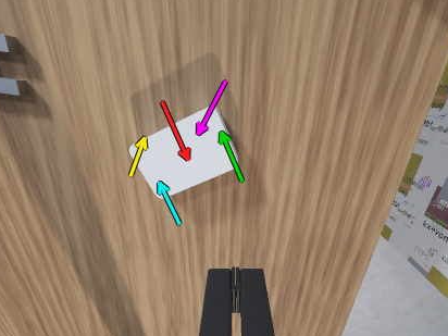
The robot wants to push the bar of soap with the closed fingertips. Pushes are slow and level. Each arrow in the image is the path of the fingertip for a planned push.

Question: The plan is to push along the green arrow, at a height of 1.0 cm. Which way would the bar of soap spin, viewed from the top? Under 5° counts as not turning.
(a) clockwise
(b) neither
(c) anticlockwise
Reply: c
